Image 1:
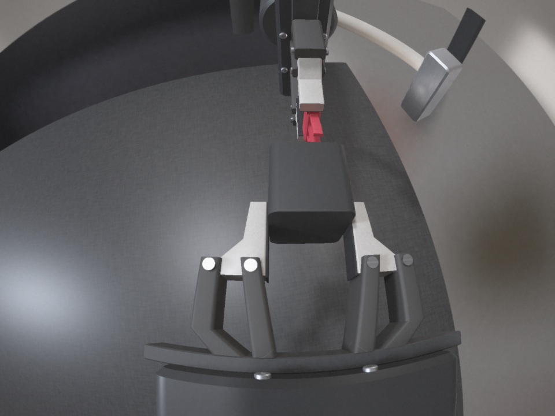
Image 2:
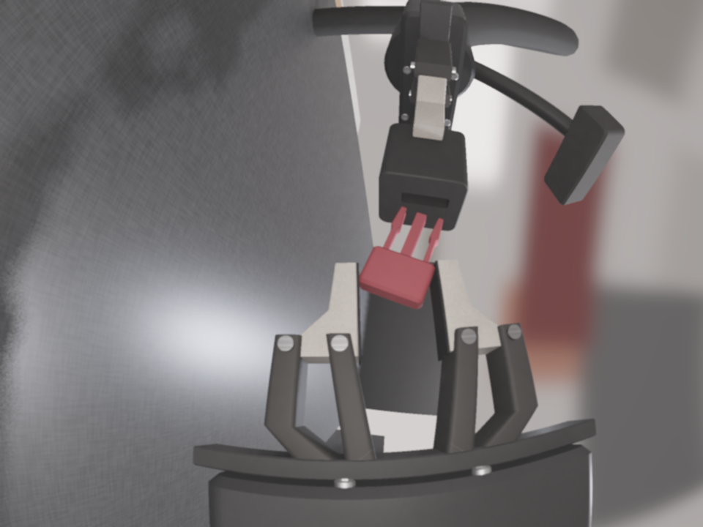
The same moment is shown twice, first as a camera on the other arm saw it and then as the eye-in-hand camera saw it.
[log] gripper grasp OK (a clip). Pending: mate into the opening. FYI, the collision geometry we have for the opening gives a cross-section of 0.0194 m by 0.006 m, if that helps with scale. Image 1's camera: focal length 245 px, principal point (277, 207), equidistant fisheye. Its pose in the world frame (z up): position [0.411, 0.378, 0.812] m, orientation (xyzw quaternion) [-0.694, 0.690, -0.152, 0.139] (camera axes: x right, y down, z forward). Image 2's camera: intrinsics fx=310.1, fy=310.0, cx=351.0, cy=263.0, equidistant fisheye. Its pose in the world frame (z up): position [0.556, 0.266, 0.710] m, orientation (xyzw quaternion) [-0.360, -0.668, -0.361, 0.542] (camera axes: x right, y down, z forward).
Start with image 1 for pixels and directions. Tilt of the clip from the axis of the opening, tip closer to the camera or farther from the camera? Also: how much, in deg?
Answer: 13° closer
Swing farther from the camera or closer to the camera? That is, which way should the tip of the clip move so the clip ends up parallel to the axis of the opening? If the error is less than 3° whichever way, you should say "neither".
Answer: Farther
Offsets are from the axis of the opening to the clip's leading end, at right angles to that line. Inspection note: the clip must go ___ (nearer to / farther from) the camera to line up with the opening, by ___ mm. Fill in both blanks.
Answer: Nearer to, 2 mm
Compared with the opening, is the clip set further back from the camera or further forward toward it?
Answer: Further back
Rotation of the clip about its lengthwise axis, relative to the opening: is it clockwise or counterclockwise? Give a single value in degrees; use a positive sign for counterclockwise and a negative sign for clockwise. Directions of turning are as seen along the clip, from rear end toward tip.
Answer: 2
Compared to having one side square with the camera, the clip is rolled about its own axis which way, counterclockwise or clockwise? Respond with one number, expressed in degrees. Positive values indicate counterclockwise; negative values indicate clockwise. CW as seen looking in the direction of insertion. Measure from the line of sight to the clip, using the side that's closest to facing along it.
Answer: 16
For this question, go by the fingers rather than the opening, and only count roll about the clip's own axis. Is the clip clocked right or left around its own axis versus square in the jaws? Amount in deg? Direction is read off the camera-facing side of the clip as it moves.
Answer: 4° right
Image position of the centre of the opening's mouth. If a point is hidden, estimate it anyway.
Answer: (310, 163)
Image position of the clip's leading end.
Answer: (316, 146)
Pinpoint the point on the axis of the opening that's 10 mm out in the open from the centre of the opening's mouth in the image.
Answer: (309, 147)
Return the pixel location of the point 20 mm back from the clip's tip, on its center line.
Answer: (312, 126)
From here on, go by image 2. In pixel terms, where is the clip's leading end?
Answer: (421, 216)
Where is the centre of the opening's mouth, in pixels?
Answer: (425, 200)
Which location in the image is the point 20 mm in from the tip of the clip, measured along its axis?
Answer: (403, 260)
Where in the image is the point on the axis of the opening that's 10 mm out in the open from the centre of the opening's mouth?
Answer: (423, 220)
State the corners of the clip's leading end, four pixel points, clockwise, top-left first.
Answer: (401, 206), (443, 219), (441, 227), (401, 214)
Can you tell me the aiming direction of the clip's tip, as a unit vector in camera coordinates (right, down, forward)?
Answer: [0.42, -0.81, 0.42]
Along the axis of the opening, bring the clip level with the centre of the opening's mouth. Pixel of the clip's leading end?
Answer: (423, 194)
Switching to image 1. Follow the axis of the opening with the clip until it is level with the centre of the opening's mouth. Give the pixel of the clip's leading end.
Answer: (318, 165)
